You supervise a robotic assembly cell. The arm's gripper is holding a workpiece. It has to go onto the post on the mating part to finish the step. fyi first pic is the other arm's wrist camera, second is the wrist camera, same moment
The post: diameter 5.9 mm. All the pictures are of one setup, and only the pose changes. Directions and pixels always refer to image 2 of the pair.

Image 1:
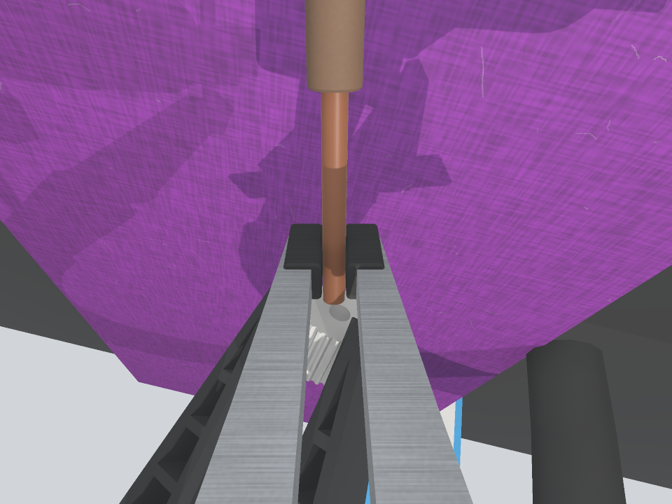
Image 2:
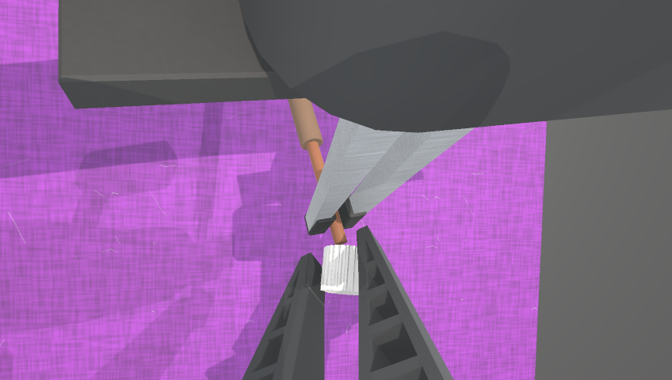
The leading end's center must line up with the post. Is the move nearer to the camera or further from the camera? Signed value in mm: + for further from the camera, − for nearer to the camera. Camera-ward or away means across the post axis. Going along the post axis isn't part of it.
0.4
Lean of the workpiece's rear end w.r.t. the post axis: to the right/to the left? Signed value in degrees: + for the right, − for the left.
-21
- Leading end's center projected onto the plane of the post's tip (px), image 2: (345, 241)

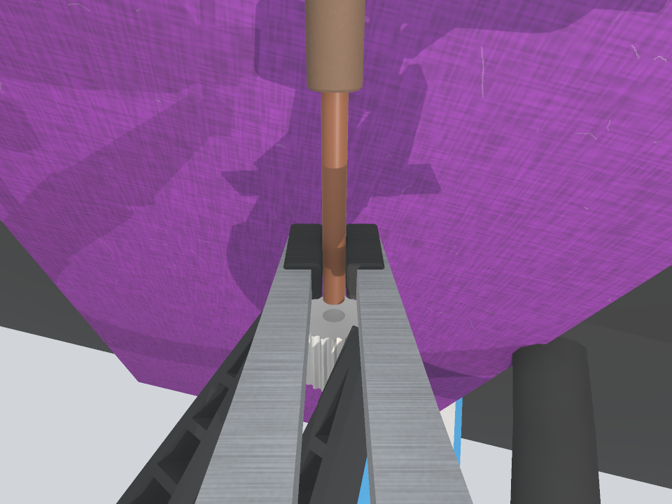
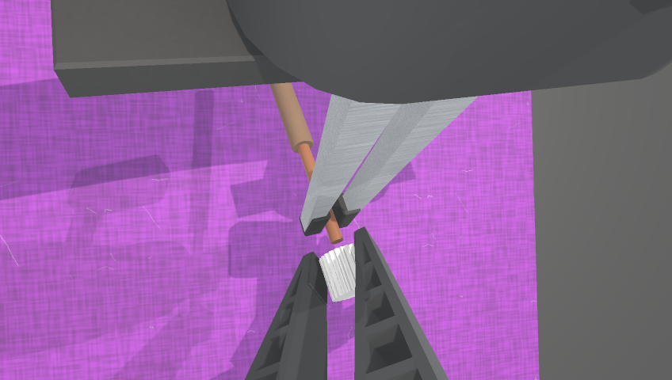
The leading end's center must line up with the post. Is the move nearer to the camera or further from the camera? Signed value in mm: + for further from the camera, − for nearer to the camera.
0.0
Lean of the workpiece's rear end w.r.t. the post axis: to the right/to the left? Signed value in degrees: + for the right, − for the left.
0
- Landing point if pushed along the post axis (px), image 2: (337, 241)

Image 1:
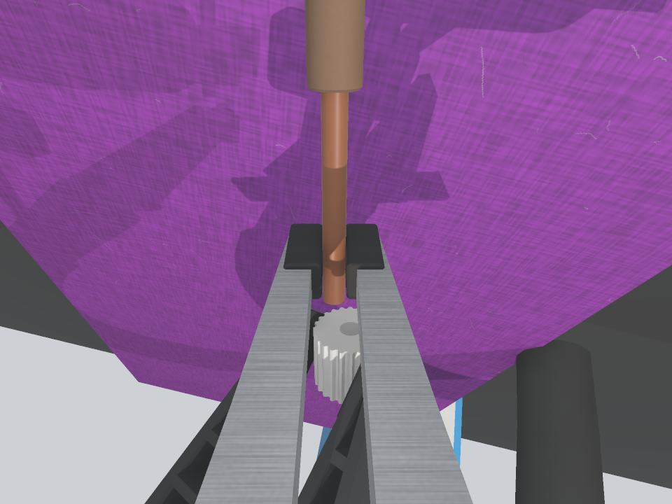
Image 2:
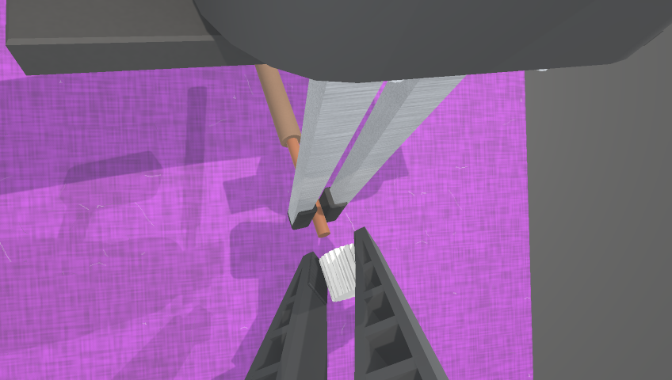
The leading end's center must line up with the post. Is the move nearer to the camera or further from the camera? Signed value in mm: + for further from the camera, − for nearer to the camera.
-1.5
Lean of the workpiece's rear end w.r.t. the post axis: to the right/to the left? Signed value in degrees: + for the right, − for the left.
0
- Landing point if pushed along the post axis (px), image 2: (333, 232)

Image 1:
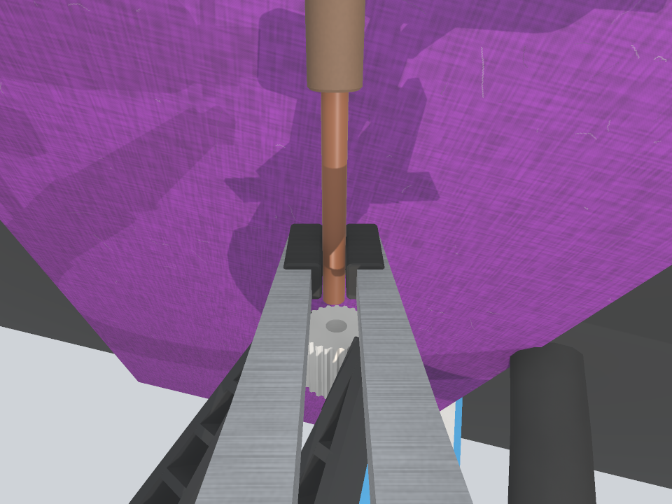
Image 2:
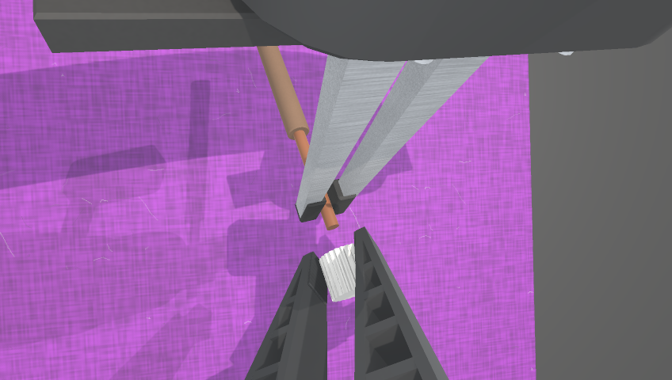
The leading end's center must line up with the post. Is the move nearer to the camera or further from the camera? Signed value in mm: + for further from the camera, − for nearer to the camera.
-3.1
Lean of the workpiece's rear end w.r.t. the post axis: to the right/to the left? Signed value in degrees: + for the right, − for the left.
0
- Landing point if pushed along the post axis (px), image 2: (332, 229)
